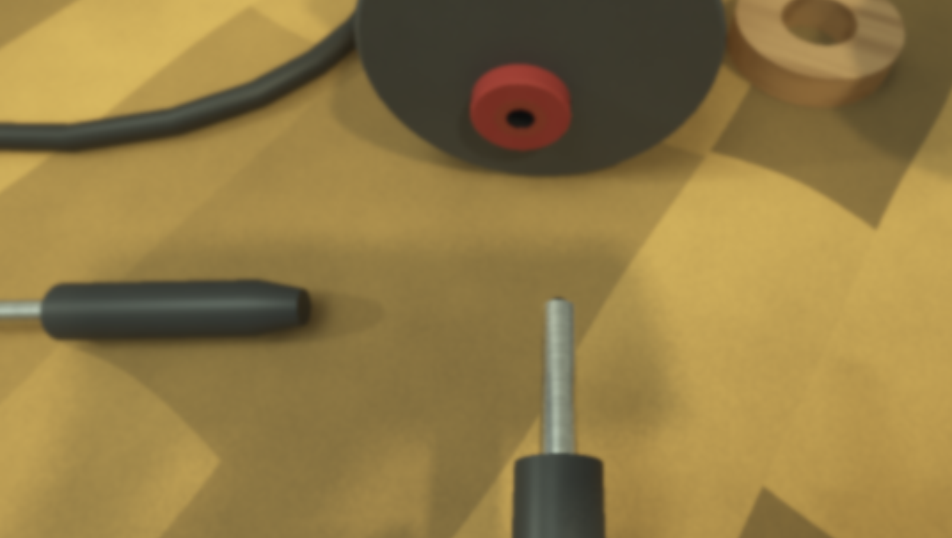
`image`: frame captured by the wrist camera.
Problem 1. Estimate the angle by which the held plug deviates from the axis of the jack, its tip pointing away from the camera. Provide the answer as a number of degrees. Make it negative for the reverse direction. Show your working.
If it were straight, the held plug would be seen about 64° from end-on
It's seen about 64° from end-on
Its tail end leans 64 - 64 = 0°
=> 0
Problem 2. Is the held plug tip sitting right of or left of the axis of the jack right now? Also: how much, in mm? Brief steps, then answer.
Tip at (558,302), jack at (520,119)
Gap along the axis ≈ 35.1 mm
Pushed straight in, it lands at (558,82)
Its miss has a component of 37.2 px right
Scale that way ≈ 6.73 px/mm
Offset = 37.2 / 6.73 = 5.5 mm
=> right, 5.5 mm
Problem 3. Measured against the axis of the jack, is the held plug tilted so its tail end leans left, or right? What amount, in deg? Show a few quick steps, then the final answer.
Tip at (558,302)
20 mm back along its center line: (558,484)
If it were straight, that would be at (558,484)
The difference has a component of 0.0 px right
At about 10.04 px/mm, that's 0.0 / 10.04 = 0.0 mm
Its tail end leans asin(0.0 / 20) = 0° that way
=> 0°
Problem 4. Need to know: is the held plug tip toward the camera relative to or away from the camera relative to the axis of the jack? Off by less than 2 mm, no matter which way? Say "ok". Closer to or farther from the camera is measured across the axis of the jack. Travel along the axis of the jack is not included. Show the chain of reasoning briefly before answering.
Tip at (558,302), jack at (520,119)
Gap along the axis ≈ 35.1 mm
Pushed straight in, it lands at (558,82)
Its miss has a component of 37.7 px toward the camera
Scale that way ≈ 4.82 px/mm
Offset = 37.7 / 4.82 = 7.8 mm
=> toward
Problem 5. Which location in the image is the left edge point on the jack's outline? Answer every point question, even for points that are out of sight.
(505,118)
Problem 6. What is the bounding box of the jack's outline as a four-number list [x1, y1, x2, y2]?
[505, 108, 535, 129]
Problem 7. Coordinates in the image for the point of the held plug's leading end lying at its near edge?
(559,297)
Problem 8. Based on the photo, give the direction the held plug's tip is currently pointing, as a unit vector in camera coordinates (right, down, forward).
[0.00, -0.86, 0.50]
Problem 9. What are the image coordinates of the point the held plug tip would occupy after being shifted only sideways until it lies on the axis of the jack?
(512,329)
